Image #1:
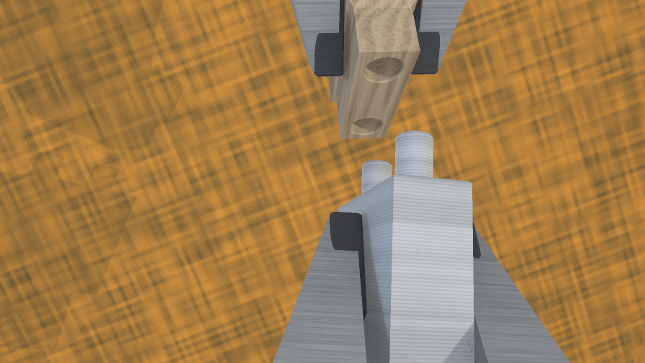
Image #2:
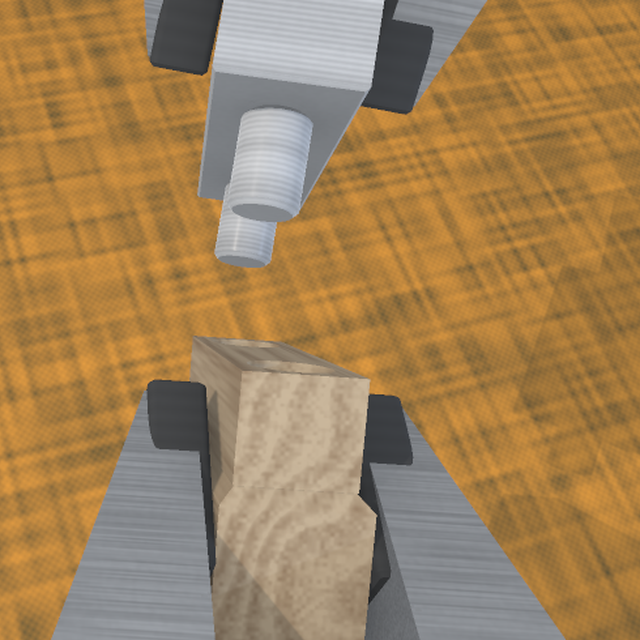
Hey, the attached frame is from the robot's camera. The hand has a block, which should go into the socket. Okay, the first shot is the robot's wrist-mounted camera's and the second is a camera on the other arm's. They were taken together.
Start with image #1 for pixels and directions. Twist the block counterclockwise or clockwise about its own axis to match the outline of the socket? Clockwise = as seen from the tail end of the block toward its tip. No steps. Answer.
Counterclockwise
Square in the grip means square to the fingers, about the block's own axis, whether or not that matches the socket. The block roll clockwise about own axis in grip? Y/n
Yes
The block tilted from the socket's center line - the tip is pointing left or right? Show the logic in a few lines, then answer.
Tip at (393, 151)
30 mm back along its center line: (390, 277)
If it were straight, that would be at (412, 274)
The difference has a component of 21.7 px left
At about 4.51 px/mm, that's 21.7 / 4.51 = 4.8 mm
Its tail end leans asin(4.8 / 30) = 9° that way, so its tip points right
So: Right
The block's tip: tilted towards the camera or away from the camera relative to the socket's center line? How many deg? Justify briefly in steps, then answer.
If it were straight, the block would be seen about 65° from end-on
It's seen about 74° from end-on
Its tail end leans 74 - 65 = 9° away from the camera, so its tip points towards the camera
So: Towards, 9 degrees
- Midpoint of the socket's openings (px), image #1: (374, 101)
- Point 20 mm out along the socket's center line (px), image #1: (384, 173)
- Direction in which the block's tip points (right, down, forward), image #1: [0.05, -0.98, 0.21]
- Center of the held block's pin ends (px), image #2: (250, 240)
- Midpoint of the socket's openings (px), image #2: (265, 353)
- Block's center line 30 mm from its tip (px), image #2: (287, 17)
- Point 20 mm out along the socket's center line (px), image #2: (278, 195)
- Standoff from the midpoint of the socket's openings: 14.2 mm
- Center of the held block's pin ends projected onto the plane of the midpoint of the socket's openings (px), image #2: (241, 351)
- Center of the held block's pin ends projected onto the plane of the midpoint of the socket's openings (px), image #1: (386, 101)
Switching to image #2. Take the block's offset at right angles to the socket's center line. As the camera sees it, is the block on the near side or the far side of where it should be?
the near side
